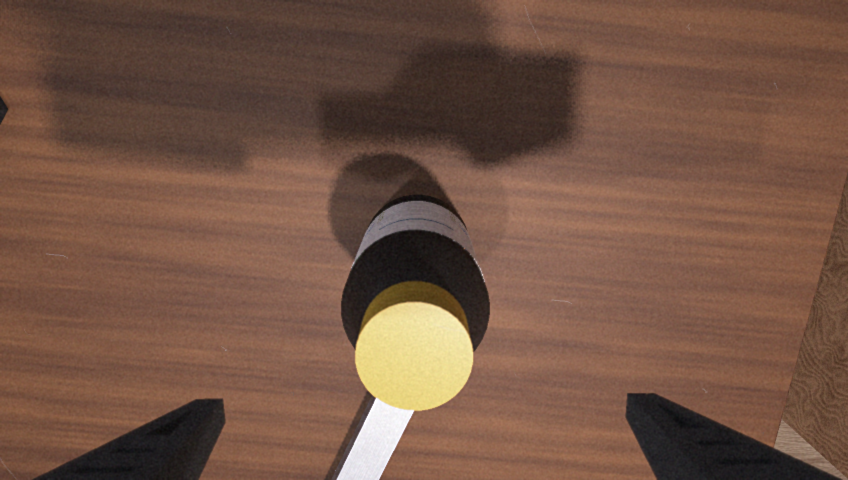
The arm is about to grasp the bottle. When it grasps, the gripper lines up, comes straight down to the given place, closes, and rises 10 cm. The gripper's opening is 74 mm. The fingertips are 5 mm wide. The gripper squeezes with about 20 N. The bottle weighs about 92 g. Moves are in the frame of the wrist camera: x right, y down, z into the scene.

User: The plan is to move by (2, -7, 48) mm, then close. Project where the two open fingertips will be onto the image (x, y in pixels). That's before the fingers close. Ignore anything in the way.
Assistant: (292, 333) and (570, 329)

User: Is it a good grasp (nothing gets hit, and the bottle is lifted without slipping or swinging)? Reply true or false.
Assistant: true

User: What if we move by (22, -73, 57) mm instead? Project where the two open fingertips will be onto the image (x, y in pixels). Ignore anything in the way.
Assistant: (370, 93) and (632, 89)

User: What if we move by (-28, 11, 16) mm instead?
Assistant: (117, 439) and (468, 435)
